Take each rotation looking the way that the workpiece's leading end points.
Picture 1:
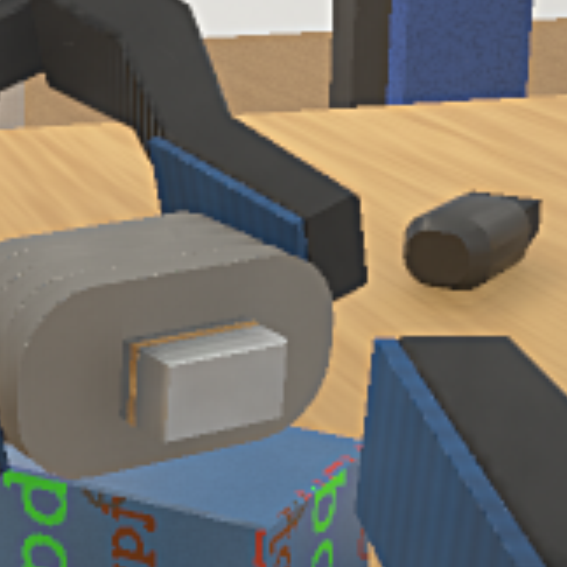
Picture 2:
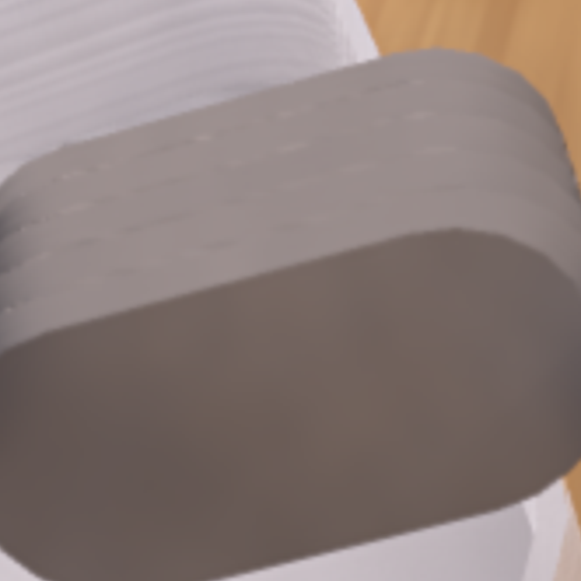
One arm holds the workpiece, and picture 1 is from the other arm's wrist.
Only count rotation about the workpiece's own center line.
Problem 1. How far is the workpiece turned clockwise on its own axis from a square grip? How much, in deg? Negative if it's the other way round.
-17
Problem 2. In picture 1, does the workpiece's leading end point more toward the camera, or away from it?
Toward
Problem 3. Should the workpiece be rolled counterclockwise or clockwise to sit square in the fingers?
Clockwise
